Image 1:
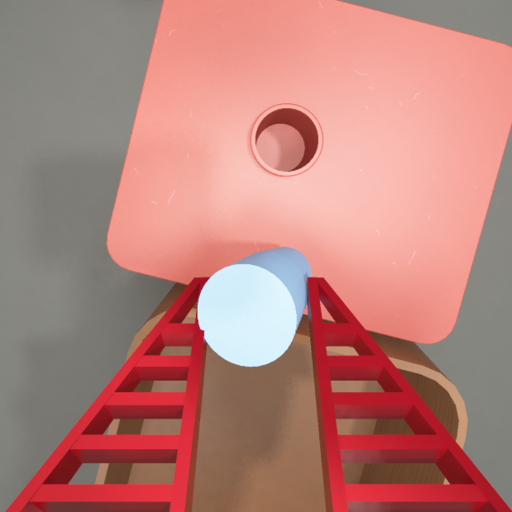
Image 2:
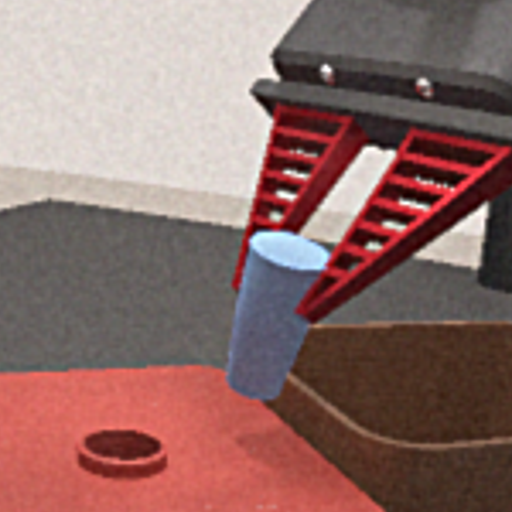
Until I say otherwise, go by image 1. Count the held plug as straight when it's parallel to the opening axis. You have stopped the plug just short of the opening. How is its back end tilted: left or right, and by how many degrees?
Left, 15°
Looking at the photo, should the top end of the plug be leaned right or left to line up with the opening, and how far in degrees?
Right, 15°
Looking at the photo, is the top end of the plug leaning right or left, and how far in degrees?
Left, 15°
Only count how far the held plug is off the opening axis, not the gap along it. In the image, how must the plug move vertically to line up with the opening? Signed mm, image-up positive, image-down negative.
+37 mm
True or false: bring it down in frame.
False
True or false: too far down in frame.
True
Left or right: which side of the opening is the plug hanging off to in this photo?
left
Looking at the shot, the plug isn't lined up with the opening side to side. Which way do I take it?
Right
